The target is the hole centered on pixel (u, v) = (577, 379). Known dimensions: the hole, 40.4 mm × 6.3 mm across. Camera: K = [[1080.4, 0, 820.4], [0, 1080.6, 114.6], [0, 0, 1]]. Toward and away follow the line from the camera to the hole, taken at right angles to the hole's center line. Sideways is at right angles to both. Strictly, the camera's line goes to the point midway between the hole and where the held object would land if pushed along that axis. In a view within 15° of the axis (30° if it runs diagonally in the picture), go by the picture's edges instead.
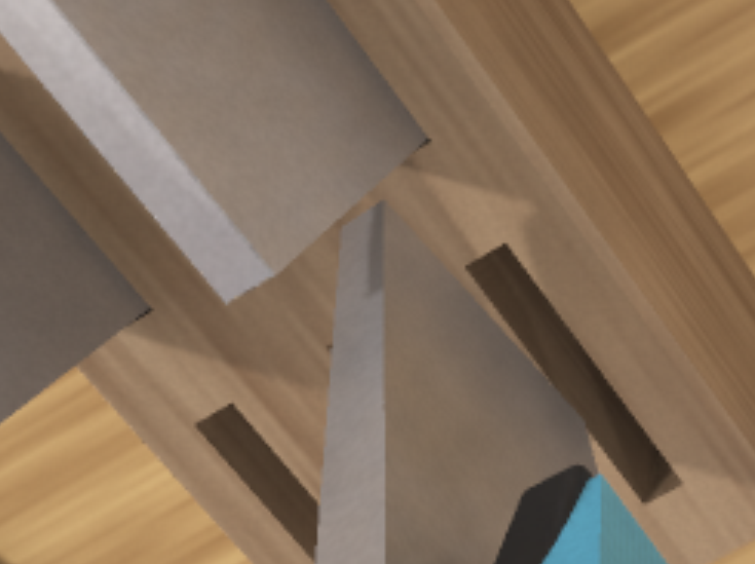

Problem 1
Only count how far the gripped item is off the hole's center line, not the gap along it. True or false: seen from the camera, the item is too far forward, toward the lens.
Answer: True
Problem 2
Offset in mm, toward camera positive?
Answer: 5 mm
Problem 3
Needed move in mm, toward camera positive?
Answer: -5 mm
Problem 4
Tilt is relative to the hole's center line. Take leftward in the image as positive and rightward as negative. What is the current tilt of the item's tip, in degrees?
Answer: 20°
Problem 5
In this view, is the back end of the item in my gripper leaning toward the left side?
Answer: No
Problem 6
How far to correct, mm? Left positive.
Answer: -14 mm
